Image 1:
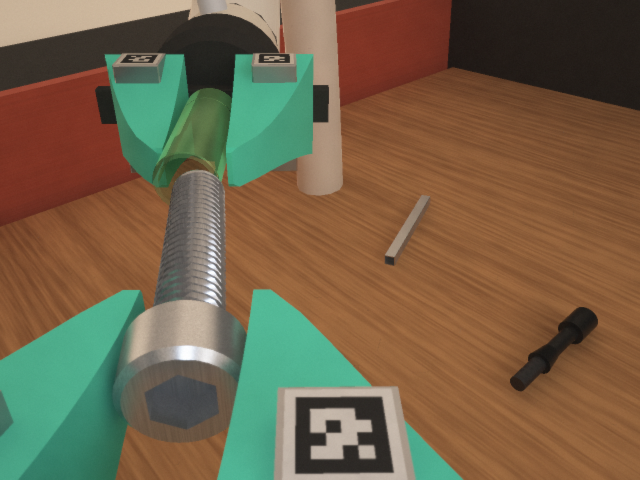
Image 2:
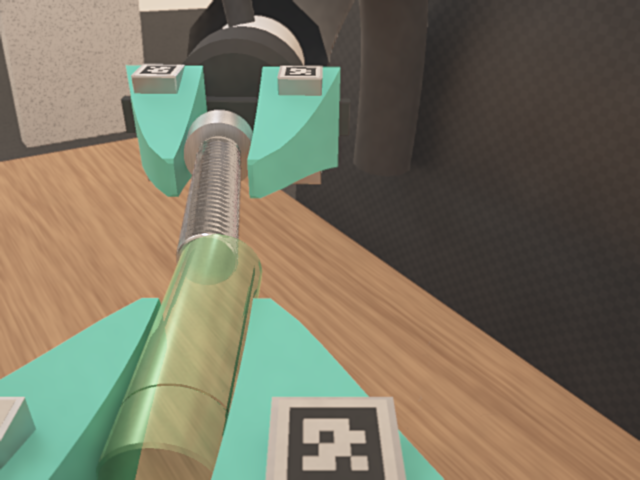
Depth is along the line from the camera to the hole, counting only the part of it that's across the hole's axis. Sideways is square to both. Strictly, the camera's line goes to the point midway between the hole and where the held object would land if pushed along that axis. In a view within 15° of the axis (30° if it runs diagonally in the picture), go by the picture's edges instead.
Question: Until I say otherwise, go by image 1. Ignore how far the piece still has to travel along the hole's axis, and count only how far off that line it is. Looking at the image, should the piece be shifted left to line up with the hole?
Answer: Yes

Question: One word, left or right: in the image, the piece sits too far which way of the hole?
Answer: right

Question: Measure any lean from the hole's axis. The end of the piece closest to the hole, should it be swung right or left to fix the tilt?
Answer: It should be swung right.

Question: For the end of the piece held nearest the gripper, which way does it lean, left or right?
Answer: right
